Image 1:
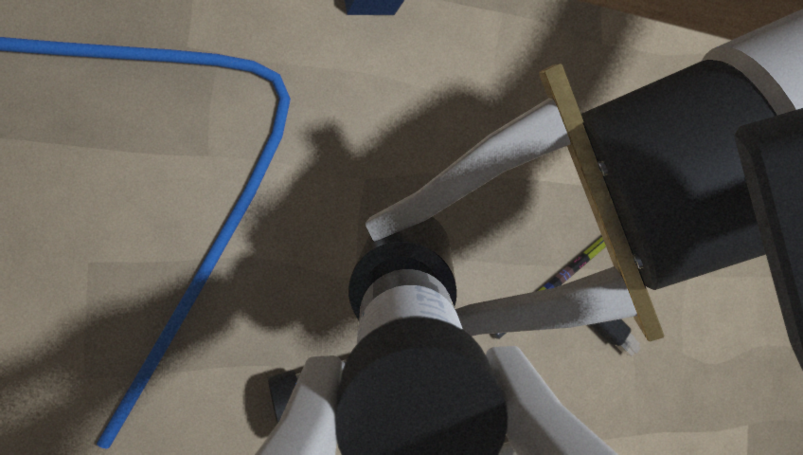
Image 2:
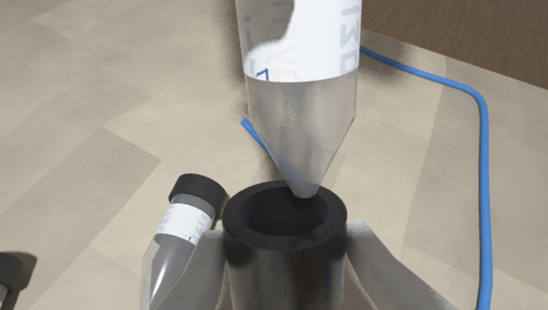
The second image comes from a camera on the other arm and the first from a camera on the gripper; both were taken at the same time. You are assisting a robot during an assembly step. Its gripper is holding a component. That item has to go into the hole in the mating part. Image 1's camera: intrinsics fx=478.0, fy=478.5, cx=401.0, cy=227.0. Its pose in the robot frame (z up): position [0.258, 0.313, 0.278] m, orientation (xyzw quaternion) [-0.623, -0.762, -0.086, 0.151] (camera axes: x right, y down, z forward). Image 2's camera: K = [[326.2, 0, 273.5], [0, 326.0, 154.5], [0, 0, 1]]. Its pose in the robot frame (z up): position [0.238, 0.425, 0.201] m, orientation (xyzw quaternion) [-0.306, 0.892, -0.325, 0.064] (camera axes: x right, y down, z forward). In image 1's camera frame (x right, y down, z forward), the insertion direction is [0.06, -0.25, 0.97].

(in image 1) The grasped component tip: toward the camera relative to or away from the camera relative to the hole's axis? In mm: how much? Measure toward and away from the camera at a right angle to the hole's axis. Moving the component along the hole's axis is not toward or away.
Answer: Toward, 7.4 mm

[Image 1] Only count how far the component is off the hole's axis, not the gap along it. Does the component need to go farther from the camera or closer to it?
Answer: Farther from the camera, by 7.4 mm.

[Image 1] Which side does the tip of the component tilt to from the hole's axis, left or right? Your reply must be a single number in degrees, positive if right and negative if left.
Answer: -6

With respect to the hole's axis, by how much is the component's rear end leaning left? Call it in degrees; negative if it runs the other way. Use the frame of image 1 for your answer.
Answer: -6

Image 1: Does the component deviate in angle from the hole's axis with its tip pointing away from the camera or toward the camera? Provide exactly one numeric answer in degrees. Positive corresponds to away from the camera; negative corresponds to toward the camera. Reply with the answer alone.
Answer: 1
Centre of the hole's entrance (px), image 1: [402, 294]
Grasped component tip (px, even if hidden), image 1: [402, 283]
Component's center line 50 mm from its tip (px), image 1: [412, 353]
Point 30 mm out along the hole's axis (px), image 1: [397, 330]
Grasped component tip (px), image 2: [304, 191]
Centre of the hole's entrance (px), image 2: [283, 208]
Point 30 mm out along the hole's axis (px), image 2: [280, 121]
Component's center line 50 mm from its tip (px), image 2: [298, 16]
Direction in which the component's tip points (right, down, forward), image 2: [0.08, 0.87, 0.49]
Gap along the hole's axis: 8.1 mm
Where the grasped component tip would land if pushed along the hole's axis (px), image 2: [304, 213]
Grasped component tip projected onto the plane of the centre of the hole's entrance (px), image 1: [403, 275]

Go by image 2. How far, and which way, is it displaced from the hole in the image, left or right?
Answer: 6.8 mm right
